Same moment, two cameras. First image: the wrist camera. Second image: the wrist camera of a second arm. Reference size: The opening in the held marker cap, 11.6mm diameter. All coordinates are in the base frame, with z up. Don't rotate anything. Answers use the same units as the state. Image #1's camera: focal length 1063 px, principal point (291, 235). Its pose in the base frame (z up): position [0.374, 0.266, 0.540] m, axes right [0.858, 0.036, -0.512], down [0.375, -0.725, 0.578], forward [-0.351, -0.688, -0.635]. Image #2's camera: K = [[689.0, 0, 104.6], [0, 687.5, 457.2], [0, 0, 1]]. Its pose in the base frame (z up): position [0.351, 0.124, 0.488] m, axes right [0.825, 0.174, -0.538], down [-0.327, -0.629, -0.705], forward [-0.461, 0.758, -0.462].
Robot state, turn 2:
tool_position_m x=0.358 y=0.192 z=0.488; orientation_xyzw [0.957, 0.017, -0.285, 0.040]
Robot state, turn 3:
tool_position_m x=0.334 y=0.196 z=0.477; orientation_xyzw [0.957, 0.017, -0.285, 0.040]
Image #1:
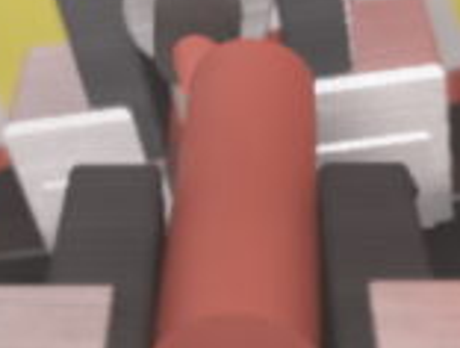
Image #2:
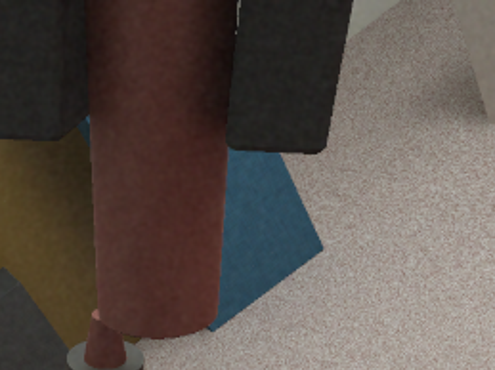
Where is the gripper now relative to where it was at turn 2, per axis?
x=-0.024 y=0.004 z=-0.011
